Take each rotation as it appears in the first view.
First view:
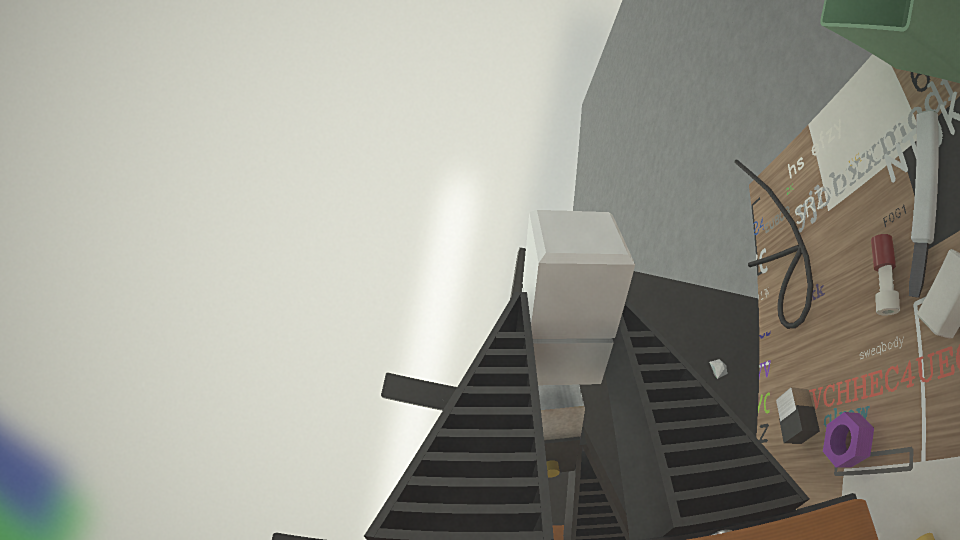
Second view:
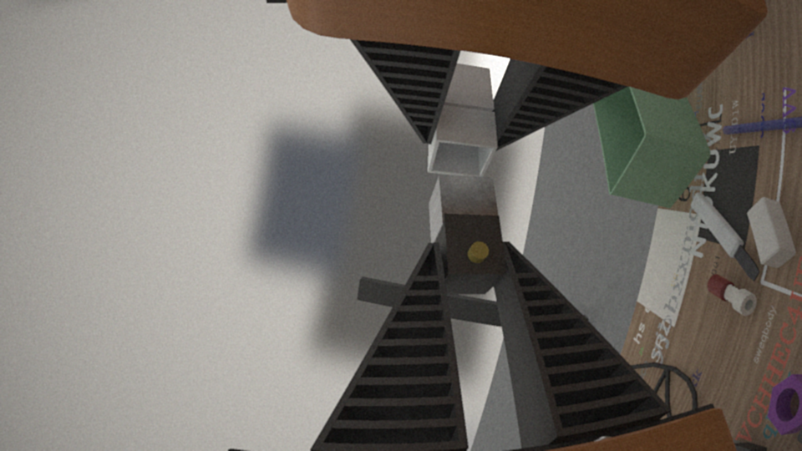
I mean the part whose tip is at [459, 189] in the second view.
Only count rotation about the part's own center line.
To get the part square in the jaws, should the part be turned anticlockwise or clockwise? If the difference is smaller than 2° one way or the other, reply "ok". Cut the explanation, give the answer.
Clockwise

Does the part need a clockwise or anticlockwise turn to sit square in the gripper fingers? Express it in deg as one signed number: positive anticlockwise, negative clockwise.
-5.1
